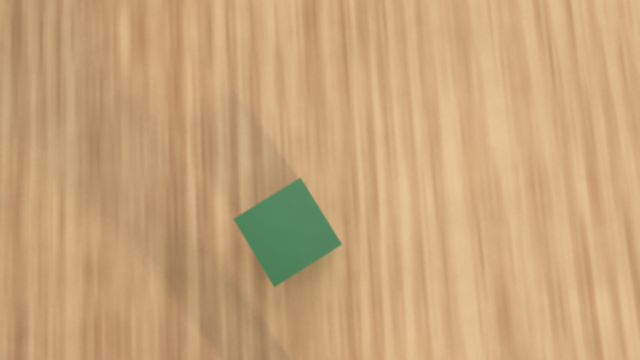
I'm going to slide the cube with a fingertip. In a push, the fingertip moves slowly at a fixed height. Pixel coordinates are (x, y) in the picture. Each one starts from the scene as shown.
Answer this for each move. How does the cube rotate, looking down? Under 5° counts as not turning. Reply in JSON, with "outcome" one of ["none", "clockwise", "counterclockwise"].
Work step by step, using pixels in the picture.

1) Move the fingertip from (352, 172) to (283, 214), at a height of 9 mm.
Center of mass: (290, 231)
Looking along the push, its line passes 7 mm right of the center of mass.
Pushing on the right turns it counterclockwise.
Answer: {"outcome": "counterclockwise"}

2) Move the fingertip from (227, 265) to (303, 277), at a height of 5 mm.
Center of mass: (290, 231)
Looking along the push, its line passes 18 mm right of the center of mass.
Pushing on the right turns it counterclockwise.
Answer: {"outcome": "counterclockwise"}

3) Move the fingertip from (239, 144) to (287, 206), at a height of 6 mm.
Center of mass: (290, 231)
Looking along the push, its line passes 5 mm left of the center of mass.
Pushing on the left turns it clockwise.
Answer: {"outcome": "clockwise"}

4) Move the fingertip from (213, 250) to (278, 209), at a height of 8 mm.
Center of mass: (290, 231)
Looking along the push, its line passes 10 mm left of the center of mass.
Pushing on the left turns it clockwise.
Answer: {"outcome": "clockwise"}

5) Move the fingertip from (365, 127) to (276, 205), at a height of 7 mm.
Center of mass: (290, 231)
Looking along the push, its line passes 12 mm right of the center of mass.
Pushing on the right turns it counterclockwise.
Answer: {"outcome": "counterclockwise"}
